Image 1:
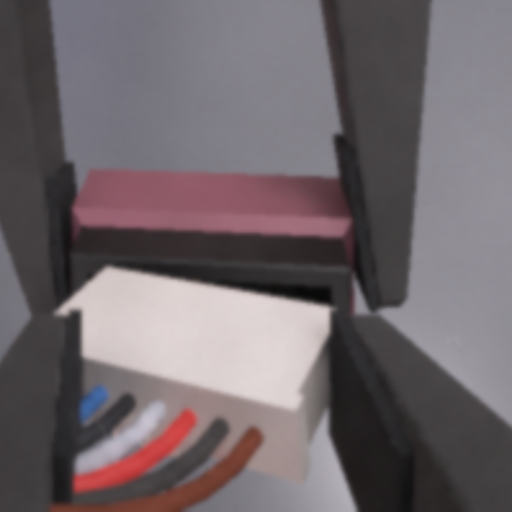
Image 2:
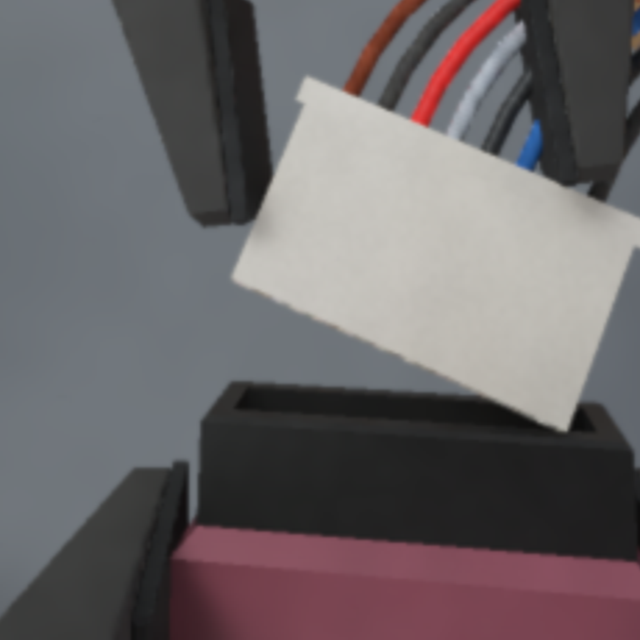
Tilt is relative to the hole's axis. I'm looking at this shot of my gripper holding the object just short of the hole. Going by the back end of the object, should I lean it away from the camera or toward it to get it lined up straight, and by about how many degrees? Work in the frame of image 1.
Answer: Toward the camera, 2.6°

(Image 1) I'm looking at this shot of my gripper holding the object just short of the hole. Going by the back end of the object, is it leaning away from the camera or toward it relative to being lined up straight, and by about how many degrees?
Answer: Away from the camera, 2.6°

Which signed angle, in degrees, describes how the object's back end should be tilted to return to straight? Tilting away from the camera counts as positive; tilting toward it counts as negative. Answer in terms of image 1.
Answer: -2.6°

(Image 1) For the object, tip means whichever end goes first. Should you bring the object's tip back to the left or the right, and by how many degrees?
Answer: The left, 21.7°

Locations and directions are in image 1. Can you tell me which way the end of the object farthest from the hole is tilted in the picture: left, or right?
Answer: Left

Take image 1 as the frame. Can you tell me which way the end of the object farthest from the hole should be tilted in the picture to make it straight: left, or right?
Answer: Right

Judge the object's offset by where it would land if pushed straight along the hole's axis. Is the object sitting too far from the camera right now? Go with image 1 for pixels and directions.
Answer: No

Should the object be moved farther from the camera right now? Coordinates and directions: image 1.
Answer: Yes

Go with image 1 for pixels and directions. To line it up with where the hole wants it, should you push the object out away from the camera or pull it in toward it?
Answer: Push out

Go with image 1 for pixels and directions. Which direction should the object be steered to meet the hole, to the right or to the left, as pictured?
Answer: It should be steered to the left.

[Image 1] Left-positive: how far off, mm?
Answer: -1.2 mm

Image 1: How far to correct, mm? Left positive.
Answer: 1.2 mm

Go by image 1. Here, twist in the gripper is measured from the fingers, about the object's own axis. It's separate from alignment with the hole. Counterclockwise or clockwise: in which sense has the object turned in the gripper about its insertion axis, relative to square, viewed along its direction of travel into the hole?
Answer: Counterclockwise

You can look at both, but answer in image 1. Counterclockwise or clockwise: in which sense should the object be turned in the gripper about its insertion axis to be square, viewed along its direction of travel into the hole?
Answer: Clockwise

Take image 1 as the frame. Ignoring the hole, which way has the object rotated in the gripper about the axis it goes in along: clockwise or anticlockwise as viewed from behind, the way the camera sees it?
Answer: anticlockwise

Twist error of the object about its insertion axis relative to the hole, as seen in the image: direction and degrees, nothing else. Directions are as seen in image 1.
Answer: counterclockwise 4.8°

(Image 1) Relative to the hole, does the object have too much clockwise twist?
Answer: No.
